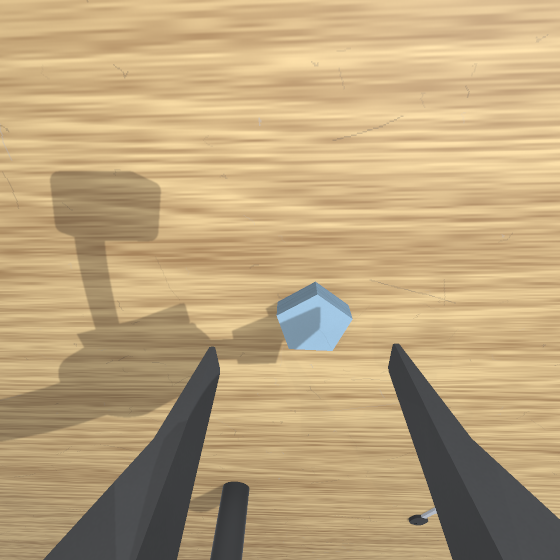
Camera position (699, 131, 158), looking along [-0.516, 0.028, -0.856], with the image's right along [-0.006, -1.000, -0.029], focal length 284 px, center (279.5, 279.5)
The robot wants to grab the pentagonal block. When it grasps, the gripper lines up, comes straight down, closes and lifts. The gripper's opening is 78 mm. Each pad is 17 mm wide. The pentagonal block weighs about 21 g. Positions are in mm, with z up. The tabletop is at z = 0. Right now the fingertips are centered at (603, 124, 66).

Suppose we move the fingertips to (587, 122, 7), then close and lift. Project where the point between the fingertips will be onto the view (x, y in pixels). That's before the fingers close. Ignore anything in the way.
(301, 307)

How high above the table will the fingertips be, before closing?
7 mm

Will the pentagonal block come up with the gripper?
Yes.

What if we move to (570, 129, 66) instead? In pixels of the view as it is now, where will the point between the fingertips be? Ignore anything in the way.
(291, 402)

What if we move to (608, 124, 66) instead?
(303, 349)

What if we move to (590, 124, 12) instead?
(298, 308)
